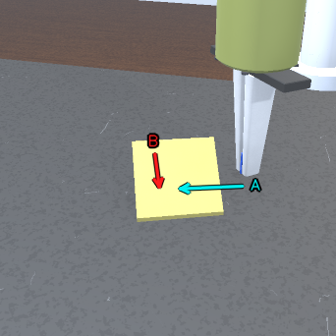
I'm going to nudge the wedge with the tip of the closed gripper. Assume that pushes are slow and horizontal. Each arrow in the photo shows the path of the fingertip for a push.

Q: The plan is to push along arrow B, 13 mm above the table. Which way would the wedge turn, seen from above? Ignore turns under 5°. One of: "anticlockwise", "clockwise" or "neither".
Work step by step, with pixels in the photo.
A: The push goes from [154, 154] to [159, 186].
In the photo, it goes mostly down.
The center of mass is at [176, 179].
The push's line passes left of the center of mass.
Pushing down, left of the center of mass, turns it counterclockwise.
Answer: anticlockwise
